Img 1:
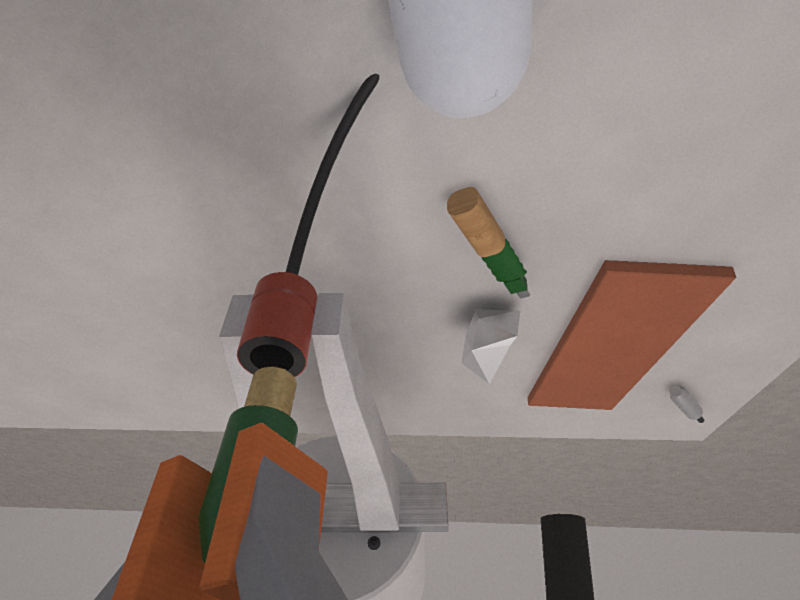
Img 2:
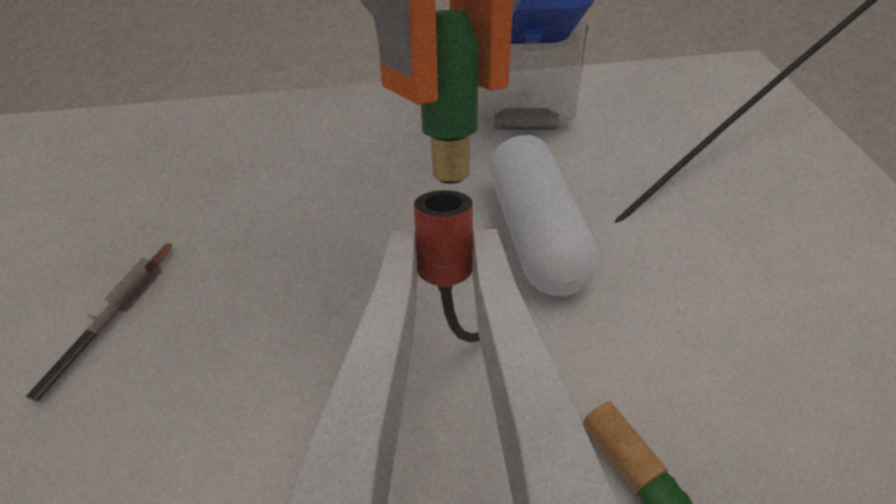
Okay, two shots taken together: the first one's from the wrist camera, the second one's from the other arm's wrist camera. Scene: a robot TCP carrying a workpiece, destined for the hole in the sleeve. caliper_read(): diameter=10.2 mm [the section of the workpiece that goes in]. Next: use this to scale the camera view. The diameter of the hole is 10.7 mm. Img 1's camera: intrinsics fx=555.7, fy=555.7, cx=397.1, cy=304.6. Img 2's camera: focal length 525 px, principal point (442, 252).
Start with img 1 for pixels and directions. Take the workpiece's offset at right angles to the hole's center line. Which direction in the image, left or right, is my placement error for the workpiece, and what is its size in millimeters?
Right, 1.8 mm
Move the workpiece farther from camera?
Yes
